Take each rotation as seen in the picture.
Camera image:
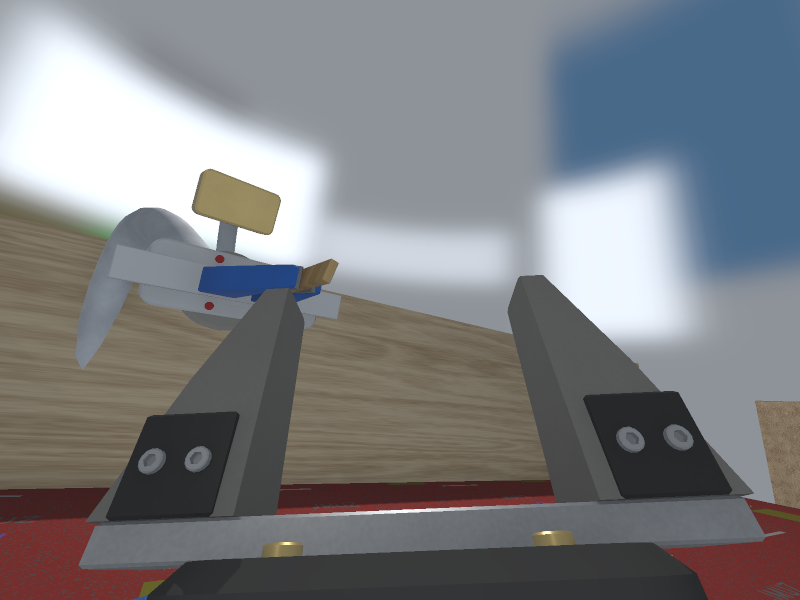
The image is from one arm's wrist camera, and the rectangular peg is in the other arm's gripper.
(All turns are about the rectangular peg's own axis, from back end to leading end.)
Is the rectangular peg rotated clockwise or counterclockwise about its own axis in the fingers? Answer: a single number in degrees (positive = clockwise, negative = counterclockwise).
15.3
